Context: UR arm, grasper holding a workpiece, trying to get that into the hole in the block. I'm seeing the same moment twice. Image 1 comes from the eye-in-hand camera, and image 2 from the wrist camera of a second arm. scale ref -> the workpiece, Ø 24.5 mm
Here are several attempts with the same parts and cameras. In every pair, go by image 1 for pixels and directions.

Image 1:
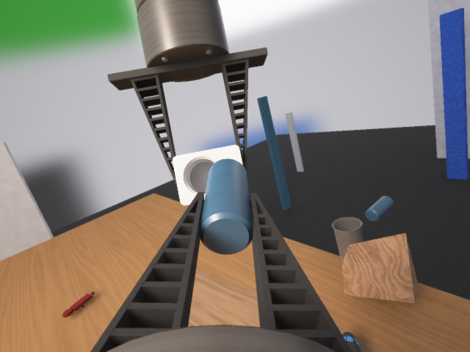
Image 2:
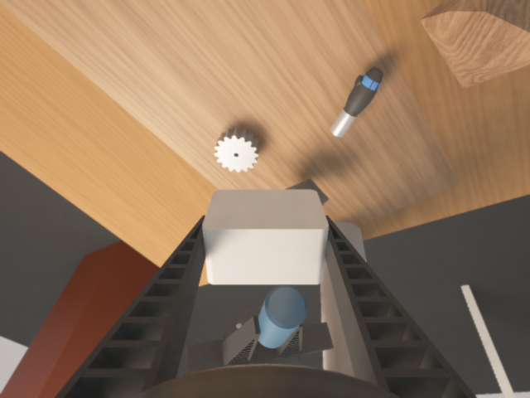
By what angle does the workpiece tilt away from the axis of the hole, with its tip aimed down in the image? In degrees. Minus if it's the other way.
-30
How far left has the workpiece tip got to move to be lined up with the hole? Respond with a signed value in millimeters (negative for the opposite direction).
17.7
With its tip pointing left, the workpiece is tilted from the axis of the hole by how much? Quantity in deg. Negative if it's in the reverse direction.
-2
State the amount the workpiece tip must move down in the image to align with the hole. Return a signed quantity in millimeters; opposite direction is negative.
-0.5
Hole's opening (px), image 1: (203, 176)
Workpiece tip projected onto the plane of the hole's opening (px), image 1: (226, 176)

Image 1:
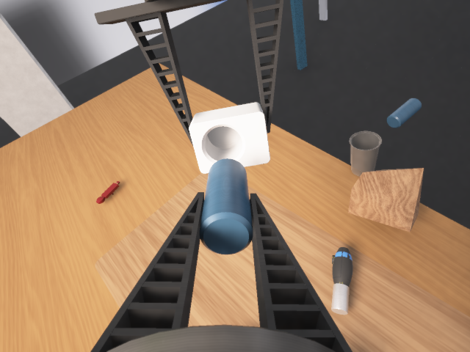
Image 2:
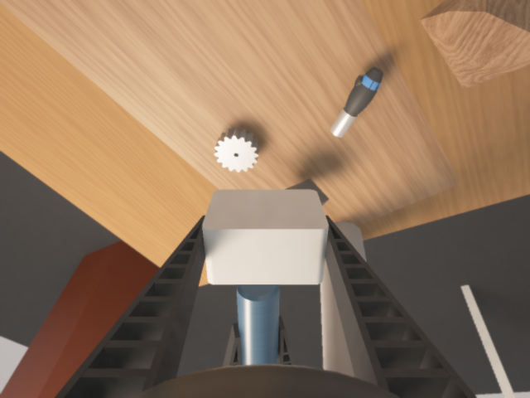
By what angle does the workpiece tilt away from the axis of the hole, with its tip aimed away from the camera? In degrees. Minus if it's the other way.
0
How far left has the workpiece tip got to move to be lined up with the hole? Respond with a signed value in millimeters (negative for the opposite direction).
3.6
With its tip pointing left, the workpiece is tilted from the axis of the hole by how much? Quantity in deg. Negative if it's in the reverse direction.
0
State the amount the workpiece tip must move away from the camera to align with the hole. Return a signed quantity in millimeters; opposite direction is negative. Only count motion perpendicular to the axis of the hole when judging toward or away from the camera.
-10.1
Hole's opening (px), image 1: (223, 145)
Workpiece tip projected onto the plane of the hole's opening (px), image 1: (227, 159)

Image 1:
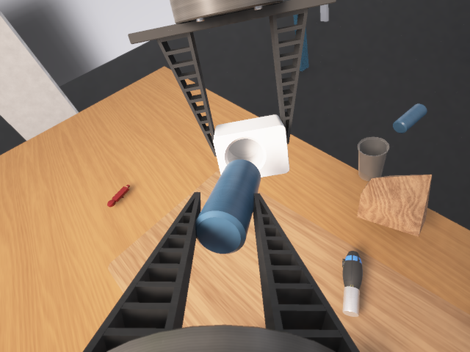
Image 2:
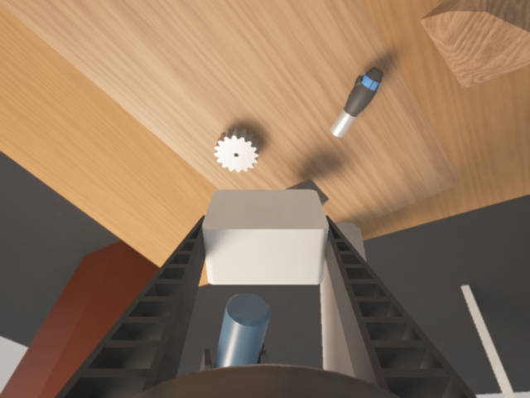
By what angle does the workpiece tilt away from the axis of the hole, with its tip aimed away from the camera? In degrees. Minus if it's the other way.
2
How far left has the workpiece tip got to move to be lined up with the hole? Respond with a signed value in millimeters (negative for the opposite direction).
-3.5
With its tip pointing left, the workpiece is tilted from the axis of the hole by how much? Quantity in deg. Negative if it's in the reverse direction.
-12
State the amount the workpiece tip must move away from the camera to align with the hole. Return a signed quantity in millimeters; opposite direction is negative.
0.6
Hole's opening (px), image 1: (245, 156)
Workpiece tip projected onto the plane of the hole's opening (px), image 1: (240, 156)

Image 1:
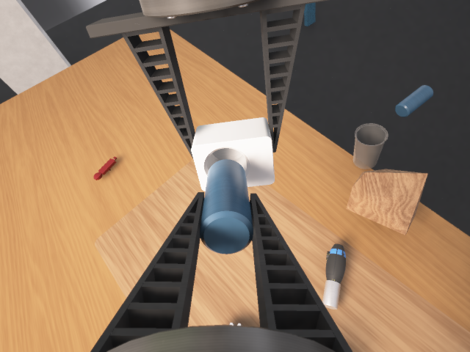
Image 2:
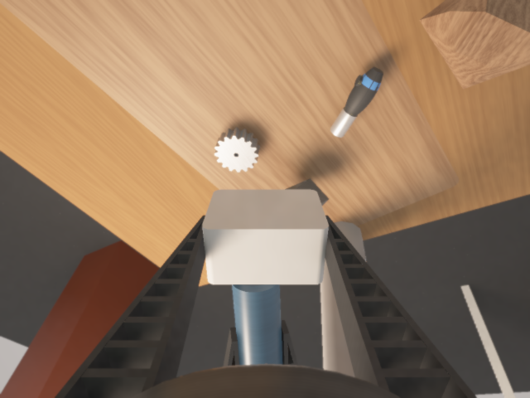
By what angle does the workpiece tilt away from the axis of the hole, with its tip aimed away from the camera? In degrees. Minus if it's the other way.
10
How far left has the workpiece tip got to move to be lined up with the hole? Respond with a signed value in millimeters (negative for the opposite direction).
0.0
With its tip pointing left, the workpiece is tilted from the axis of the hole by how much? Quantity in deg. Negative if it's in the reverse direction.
1
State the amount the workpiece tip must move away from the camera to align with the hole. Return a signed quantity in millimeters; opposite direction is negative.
0.3
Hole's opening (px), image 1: (226, 167)
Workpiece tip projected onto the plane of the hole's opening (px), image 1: (227, 166)

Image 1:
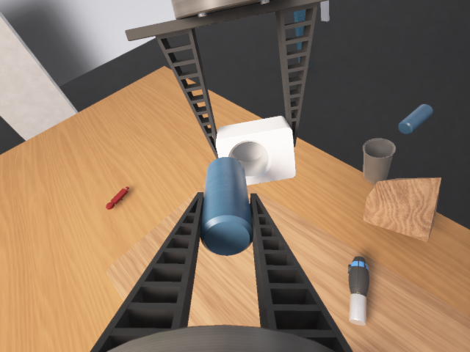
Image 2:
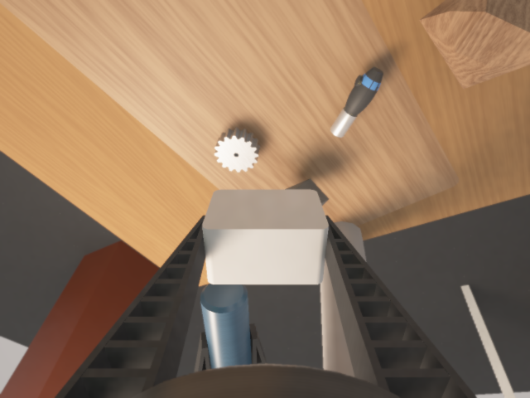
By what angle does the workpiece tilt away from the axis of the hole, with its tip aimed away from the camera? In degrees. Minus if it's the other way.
-3
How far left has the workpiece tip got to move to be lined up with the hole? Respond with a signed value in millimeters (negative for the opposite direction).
-16.5
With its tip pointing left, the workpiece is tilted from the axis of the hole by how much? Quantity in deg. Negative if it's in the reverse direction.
1
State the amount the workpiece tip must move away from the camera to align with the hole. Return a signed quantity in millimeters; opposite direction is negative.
1.1
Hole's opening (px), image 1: (249, 160)
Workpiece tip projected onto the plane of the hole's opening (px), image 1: (226, 160)
